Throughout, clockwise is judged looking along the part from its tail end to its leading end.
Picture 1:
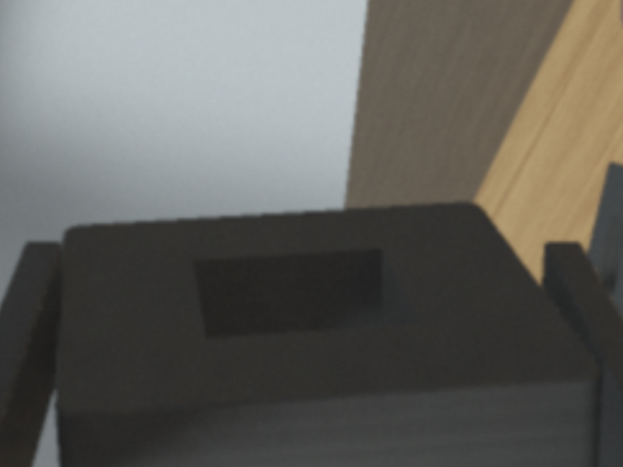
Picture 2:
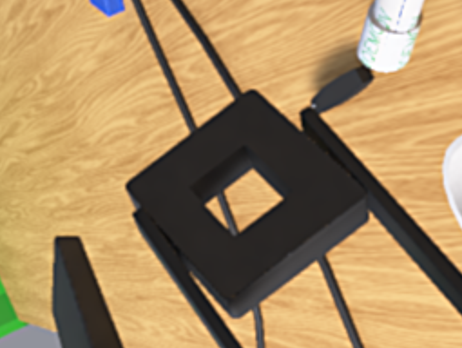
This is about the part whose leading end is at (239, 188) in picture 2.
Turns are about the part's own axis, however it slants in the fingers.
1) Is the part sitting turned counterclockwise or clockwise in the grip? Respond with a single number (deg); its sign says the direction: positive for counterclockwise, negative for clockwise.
-6
